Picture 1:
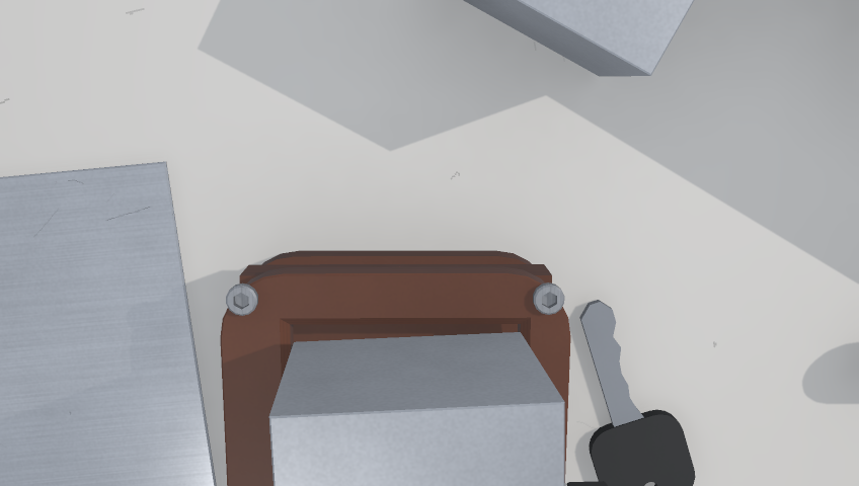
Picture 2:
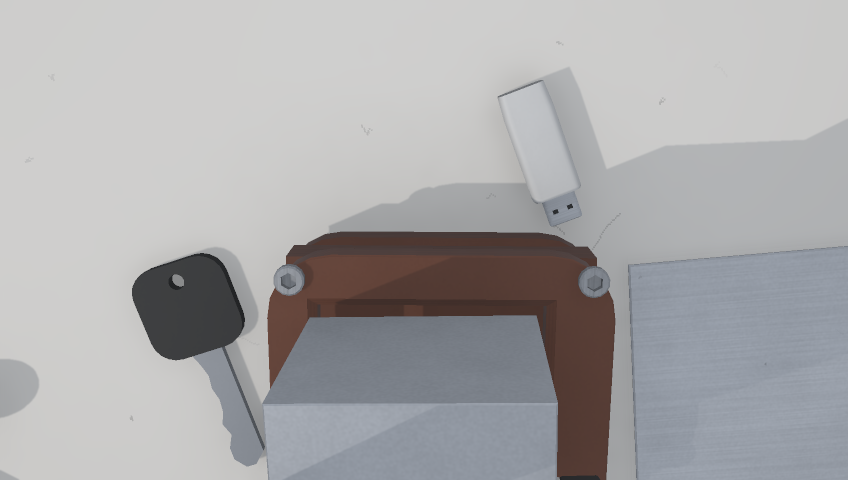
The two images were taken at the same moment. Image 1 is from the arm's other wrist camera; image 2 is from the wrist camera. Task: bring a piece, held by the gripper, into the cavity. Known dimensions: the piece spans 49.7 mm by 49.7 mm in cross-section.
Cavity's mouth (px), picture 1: (405, 435)
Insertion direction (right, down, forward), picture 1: [-0.02, -0.20, 0.98]
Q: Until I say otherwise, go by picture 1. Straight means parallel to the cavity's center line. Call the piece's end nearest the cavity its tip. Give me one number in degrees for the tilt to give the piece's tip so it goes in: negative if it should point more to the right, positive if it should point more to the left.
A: -2°
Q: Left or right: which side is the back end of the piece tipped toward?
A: Right
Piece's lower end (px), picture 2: (425, 419)
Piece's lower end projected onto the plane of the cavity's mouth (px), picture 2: (425, 413)
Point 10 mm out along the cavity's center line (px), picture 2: (430, 434)
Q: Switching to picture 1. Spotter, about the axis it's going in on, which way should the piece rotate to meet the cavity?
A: Clockwise
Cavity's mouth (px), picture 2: (431, 415)
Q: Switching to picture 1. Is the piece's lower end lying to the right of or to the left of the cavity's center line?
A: Right
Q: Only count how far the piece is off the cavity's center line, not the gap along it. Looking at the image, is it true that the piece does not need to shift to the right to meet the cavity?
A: Yes
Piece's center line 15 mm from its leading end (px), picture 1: (414, 472)
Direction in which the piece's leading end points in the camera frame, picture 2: [0.05, -0.25, 0.97]
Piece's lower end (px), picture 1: (411, 443)
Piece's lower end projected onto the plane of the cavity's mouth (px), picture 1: (411, 437)
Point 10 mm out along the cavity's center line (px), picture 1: (405, 454)
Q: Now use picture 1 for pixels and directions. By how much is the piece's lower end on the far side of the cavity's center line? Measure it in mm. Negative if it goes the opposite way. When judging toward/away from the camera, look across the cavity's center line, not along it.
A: 0.4
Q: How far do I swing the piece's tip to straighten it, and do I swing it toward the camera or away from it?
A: 2°, toward the camera
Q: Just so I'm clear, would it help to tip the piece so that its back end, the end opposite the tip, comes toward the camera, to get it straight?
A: No
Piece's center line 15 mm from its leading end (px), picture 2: (421, 452)
